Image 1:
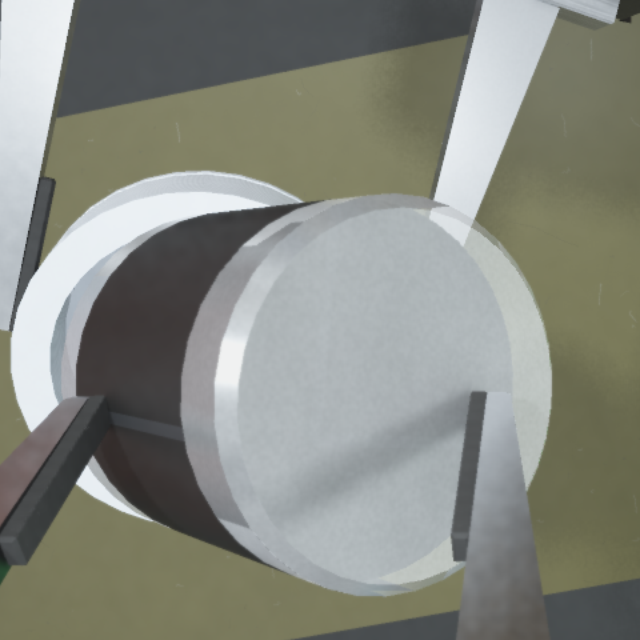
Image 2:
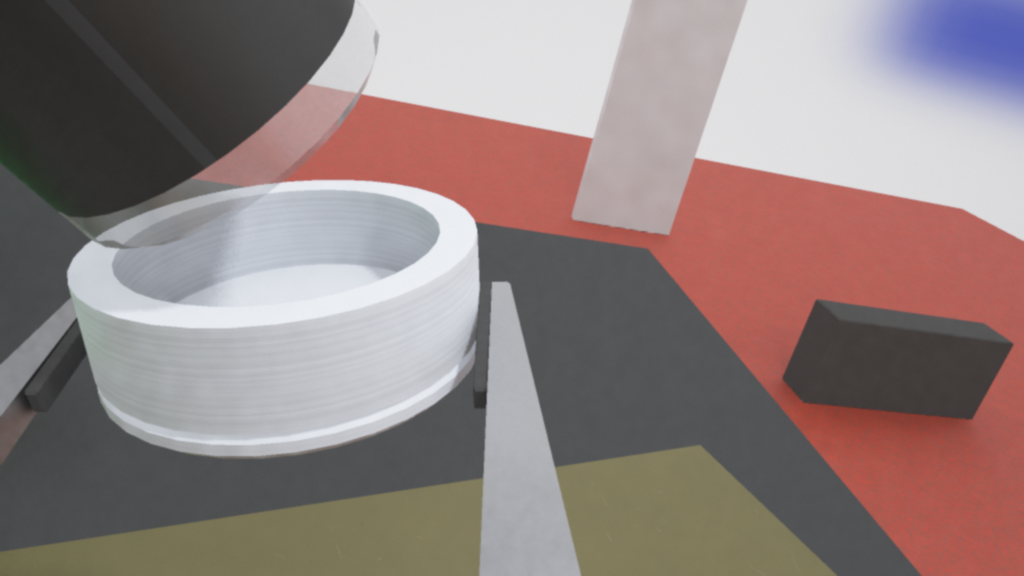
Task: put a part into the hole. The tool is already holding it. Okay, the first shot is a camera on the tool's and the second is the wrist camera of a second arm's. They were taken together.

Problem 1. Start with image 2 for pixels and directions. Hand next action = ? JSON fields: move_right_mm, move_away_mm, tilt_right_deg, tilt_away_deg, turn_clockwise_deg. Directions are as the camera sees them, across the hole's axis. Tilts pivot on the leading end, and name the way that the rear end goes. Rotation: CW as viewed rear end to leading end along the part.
{"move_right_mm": 4.7, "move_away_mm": 7.0, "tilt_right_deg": 30, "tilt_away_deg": 13, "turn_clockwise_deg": 0}
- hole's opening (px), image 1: (207, 369)
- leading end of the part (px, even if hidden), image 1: (223, 373)
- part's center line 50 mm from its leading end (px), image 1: (382, 393)
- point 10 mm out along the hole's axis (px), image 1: (204, 387)
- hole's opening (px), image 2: (283, 238)
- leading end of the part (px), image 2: (235, 124)
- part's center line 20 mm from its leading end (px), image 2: (144, 19)
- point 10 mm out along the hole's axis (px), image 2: (275, 184)
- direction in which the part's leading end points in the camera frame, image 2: [0.42, 0.61, 0.67]
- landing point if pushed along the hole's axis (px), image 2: (257, 255)
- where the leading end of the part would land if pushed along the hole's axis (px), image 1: (227, 333)

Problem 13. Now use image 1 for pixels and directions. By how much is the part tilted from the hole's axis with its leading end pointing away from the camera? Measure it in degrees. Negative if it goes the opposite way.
20

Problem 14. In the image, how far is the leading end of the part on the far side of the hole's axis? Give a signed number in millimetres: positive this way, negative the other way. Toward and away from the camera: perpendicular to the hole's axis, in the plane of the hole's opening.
-8.0

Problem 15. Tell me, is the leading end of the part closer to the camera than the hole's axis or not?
yes

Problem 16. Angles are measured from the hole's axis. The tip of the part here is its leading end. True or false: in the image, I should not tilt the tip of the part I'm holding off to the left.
True

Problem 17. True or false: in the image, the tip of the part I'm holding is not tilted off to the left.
False

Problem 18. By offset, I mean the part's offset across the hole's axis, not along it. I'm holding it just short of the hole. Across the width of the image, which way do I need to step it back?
To the left.

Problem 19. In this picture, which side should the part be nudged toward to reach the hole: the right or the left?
It should be nudged toward the left.
